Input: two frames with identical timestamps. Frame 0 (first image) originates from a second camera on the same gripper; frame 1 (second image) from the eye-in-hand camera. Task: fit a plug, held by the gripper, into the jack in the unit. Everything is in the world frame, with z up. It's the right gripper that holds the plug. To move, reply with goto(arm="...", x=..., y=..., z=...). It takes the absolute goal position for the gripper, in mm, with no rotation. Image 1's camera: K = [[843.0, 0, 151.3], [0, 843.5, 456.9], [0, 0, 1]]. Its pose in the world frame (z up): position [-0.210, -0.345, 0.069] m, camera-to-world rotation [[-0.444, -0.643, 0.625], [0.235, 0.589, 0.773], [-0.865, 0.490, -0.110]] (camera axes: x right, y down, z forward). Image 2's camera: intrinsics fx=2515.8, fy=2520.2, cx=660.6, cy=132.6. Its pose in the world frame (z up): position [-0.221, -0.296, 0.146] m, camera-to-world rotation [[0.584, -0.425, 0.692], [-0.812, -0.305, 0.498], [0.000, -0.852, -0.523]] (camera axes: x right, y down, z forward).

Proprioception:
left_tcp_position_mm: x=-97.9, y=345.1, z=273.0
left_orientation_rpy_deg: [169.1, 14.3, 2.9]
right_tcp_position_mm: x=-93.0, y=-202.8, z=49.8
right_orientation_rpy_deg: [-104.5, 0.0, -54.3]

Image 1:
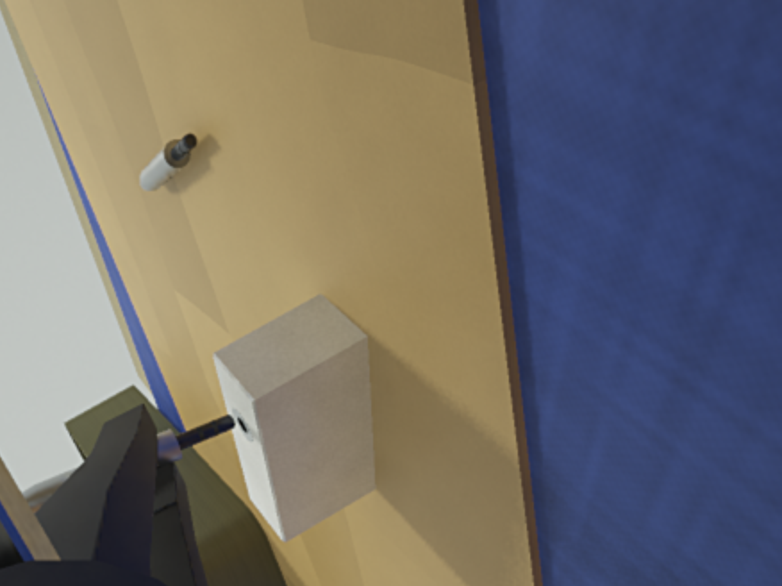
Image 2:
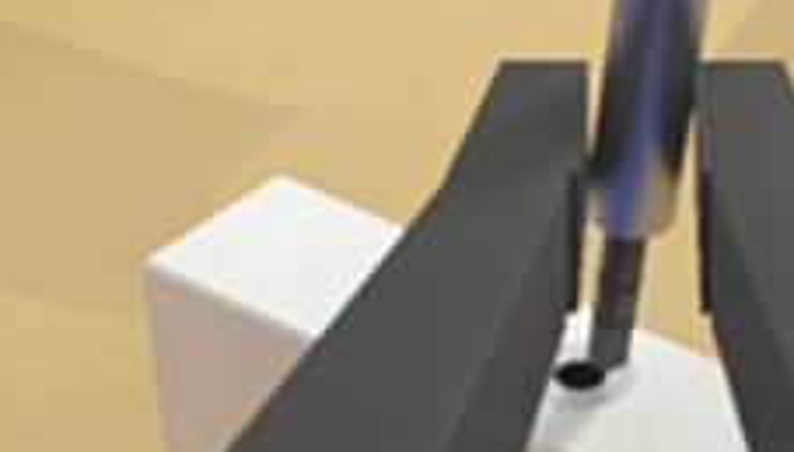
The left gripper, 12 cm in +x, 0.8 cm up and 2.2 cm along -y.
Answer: goto(arm="left", x=22.1, y=323.1, z=281.0)
